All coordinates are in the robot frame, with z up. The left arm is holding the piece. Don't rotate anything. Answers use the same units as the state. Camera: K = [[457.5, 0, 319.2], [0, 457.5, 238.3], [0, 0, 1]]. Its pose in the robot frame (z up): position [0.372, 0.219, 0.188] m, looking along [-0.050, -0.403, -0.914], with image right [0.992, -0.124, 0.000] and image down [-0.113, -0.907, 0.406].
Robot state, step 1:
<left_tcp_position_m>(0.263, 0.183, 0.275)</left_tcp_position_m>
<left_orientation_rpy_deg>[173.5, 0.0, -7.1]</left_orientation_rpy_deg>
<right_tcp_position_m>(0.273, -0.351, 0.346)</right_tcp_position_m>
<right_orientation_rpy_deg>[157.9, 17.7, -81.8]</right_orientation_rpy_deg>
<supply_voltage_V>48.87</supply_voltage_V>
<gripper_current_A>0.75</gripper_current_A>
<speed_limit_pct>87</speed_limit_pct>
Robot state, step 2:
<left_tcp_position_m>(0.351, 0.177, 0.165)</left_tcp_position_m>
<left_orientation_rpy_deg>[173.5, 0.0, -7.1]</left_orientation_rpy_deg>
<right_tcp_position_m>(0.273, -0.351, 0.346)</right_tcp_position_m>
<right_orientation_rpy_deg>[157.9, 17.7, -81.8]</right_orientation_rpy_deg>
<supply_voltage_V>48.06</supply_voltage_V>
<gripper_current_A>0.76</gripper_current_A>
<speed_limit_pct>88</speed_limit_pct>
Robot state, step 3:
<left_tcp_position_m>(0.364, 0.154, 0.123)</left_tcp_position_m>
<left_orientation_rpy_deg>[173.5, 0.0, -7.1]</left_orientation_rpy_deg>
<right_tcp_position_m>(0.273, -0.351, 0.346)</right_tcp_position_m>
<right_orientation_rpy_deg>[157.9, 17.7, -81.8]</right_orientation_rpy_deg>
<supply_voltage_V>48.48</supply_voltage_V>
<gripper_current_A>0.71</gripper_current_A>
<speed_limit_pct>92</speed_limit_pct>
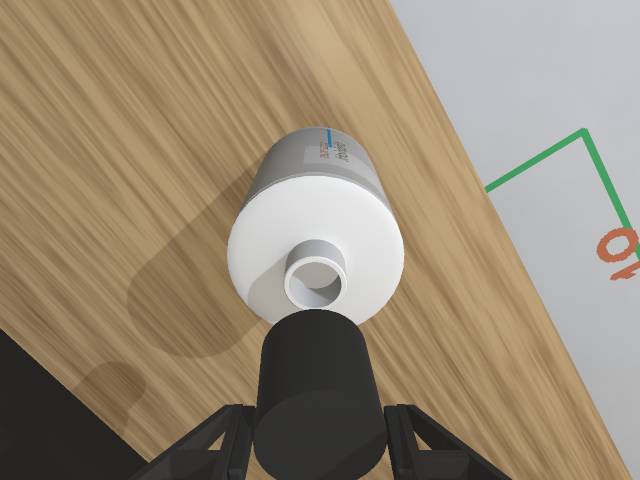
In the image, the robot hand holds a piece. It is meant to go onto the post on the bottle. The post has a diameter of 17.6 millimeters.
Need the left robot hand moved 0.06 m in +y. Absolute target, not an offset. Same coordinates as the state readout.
(0.364, 0.214, 0.123)
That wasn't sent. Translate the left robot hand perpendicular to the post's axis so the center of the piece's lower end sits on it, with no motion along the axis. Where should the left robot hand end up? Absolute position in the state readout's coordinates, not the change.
(0.364, 0.157, 0.123)
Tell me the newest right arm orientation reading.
[157.9, 17.7, -81.8]
